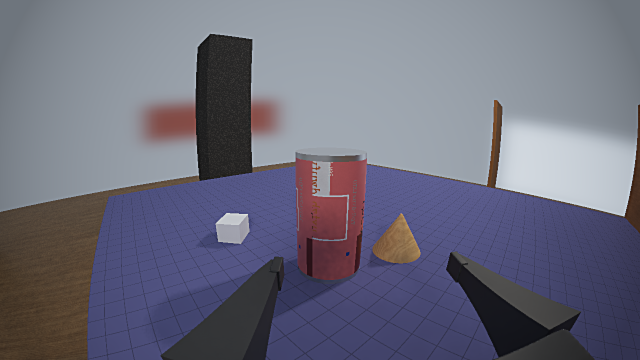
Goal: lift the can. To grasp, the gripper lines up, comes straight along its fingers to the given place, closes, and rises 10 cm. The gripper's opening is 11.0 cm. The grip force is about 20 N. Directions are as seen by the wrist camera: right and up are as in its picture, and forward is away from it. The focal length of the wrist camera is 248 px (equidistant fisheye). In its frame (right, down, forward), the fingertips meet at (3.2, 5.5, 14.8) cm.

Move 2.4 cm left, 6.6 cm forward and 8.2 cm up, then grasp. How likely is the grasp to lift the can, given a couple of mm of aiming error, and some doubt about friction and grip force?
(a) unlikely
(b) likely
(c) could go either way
c

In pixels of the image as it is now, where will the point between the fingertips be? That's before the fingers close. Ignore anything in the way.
(329, 148)

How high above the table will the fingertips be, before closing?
12.6 cm
